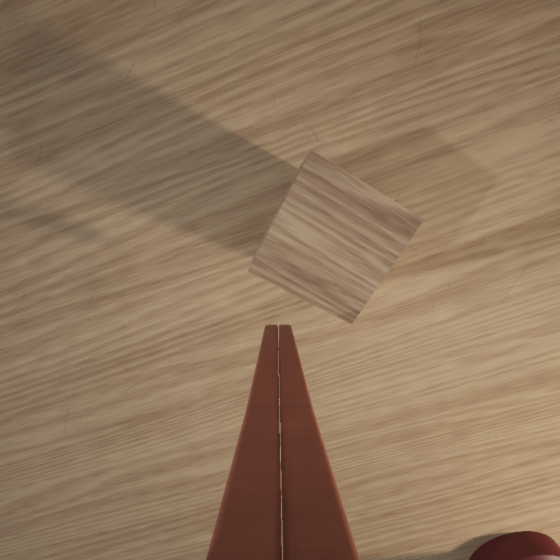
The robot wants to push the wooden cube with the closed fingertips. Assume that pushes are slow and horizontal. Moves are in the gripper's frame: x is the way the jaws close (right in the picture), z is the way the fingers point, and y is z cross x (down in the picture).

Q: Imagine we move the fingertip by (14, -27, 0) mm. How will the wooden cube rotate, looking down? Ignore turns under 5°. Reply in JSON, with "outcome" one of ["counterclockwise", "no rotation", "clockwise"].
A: {"outcome": "no rotation"}
